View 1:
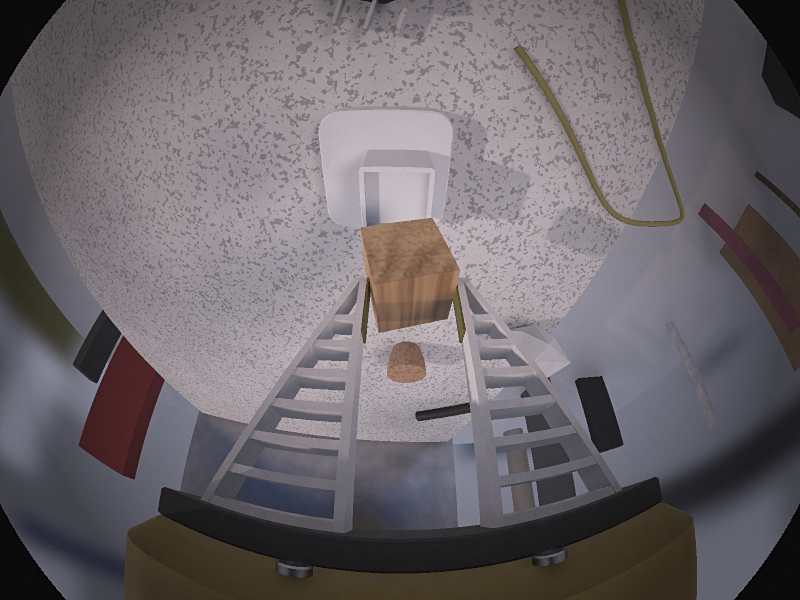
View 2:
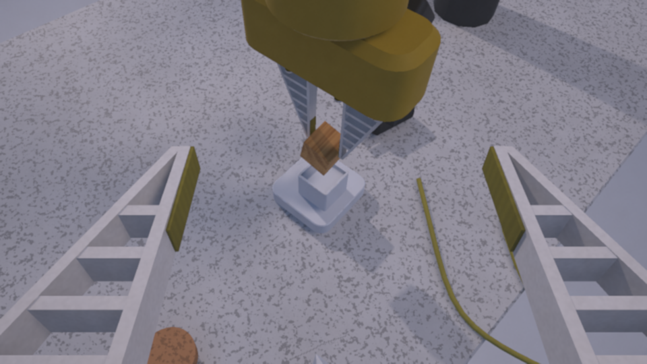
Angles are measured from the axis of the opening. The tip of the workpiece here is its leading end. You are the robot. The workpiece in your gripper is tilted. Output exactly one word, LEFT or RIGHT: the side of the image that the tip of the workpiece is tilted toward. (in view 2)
LEFT

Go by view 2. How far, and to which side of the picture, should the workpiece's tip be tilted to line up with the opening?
7.7° to the right

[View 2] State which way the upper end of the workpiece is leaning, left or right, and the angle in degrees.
Right, 7.7 degrees

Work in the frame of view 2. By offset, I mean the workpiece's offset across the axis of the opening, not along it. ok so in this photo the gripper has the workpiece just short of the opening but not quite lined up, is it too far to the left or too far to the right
too far to the left

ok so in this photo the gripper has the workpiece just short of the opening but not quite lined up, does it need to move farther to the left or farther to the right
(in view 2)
farther to the right

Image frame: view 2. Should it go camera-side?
No.

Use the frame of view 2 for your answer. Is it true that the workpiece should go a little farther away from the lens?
Yes

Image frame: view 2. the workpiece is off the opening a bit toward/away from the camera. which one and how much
toward, 3.4 mm

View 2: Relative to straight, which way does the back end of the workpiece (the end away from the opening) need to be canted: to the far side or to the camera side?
Far side
